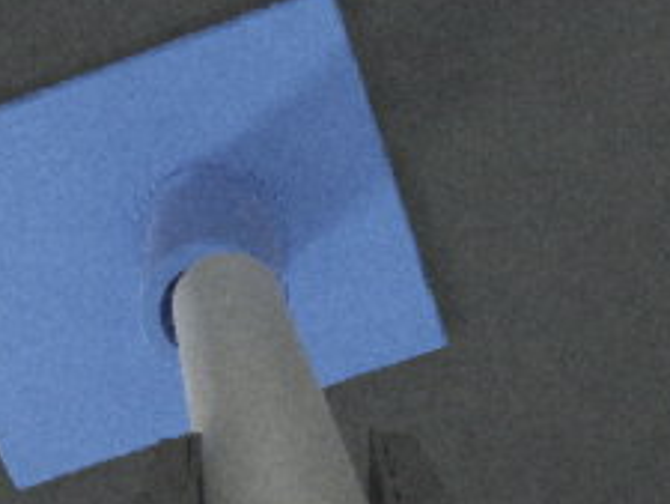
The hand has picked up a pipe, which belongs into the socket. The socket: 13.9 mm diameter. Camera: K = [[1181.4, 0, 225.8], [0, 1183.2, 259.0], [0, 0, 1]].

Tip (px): (227, 304)
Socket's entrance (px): (214, 312)
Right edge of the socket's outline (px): (269, 309)
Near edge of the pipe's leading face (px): (224, 252)
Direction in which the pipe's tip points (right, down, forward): [-0.11, -0.35, 0.93]
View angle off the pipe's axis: 24 deg
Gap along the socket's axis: 6.6 mm
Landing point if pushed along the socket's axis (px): (226, 283)

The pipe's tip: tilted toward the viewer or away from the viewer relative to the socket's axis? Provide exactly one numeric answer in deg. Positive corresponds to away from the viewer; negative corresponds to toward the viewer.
0

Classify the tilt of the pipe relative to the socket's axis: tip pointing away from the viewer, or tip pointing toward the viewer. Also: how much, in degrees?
0 deg

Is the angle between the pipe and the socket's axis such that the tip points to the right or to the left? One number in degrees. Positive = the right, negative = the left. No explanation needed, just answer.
-4

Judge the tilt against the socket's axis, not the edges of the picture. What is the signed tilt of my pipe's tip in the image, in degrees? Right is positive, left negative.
-4°

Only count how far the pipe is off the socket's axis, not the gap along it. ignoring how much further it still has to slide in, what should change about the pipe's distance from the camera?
make it farther
